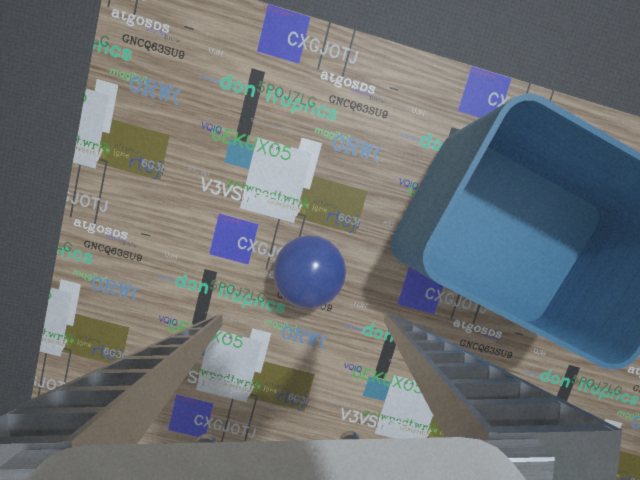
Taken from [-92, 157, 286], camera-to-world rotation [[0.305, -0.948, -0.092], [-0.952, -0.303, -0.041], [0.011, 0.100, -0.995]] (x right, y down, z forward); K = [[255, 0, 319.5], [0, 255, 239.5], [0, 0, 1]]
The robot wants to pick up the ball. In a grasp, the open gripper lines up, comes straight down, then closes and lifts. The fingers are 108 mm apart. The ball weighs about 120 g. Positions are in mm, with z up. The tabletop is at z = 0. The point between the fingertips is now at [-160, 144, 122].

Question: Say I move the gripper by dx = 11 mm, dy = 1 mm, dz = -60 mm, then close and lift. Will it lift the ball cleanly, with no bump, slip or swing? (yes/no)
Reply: no
